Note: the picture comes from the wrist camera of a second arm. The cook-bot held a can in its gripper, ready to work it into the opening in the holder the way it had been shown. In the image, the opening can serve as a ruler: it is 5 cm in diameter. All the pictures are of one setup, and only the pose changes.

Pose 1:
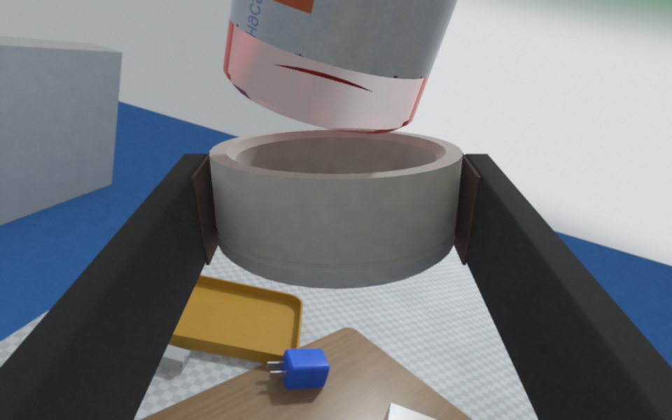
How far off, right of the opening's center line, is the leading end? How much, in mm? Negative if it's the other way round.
-3.9
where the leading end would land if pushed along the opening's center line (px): [320, 144]
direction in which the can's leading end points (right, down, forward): [-0.26, 0.83, 0.50]
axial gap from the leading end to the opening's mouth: 12.4 mm

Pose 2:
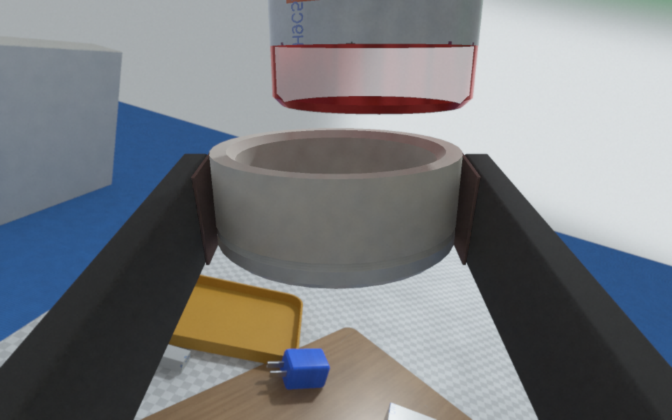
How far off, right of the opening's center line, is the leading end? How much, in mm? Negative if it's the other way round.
8.6
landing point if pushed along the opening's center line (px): [369, 146]
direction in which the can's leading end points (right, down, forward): [0.00, 0.94, 0.33]
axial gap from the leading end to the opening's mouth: 10.6 mm

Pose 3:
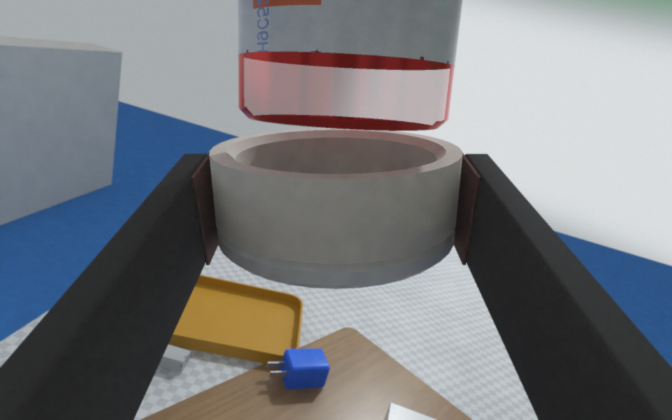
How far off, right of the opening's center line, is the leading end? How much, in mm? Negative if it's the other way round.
1.7
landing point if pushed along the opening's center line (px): [342, 151]
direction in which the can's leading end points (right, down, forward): [-0.05, 0.96, 0.26]
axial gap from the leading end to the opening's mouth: 7.1 mm

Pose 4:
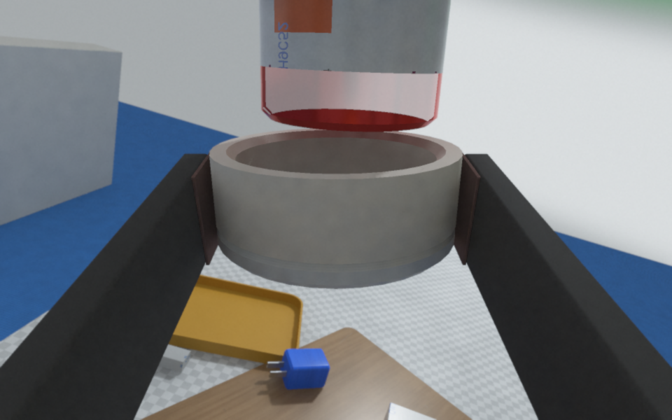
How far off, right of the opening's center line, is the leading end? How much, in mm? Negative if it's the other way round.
3.4
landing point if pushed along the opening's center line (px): [348, 137]
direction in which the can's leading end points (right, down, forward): [-0.04, 0.94, 0.33]
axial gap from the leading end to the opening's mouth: 5.3 mm
